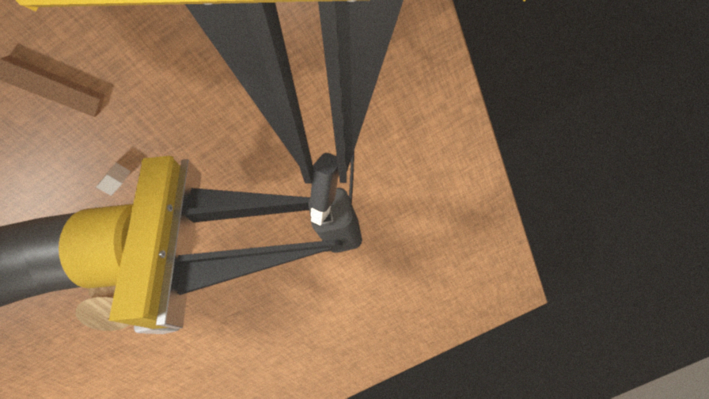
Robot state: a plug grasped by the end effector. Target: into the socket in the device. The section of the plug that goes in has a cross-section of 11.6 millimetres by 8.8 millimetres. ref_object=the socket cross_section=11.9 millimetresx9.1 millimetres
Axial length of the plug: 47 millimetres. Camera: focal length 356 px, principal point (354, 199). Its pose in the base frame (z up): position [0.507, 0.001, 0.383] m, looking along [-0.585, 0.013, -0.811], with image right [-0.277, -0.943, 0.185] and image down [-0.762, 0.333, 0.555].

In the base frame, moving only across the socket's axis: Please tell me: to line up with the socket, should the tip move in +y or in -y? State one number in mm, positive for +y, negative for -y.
-3

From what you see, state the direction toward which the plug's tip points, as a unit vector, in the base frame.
[-0.89, 0.37, -0.27]

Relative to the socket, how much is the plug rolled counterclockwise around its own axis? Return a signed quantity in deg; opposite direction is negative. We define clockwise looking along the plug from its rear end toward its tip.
-36

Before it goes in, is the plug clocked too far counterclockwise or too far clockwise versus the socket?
clockwise

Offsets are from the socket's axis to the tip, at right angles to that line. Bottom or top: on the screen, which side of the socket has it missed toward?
bottom

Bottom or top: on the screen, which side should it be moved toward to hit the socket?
top

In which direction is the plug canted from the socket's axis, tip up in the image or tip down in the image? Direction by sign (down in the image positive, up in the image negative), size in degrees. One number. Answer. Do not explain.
+16

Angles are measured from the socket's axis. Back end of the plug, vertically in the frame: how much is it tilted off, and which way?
16°, up

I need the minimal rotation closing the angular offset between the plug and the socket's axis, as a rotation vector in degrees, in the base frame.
[-10, -10, 19]

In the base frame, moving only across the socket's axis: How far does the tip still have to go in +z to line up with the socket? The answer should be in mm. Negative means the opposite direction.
-4

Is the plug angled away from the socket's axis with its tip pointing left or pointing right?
Left

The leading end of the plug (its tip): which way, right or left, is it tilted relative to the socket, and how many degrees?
Left, 17°

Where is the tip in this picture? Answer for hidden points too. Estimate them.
(320, 217)

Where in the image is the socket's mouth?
(325, 213)

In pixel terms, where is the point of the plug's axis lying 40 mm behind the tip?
(326, 172)

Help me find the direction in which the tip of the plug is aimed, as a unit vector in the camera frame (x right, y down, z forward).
[-0.15, 0.65, 0.74]

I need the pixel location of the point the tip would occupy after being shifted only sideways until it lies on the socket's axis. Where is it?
(322, 209)

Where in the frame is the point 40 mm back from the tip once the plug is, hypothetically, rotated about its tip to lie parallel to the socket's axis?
(301, 189)

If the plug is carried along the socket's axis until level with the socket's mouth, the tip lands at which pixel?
(322, 221)
